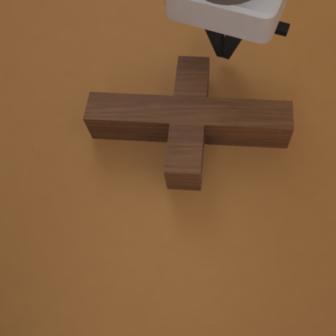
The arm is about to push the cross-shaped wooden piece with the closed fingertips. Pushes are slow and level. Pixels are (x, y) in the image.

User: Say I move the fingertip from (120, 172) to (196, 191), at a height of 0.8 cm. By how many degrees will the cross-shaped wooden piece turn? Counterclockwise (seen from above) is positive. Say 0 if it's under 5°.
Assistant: 24

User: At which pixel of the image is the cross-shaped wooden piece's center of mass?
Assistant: (189, 120)

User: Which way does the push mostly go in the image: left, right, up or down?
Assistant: right
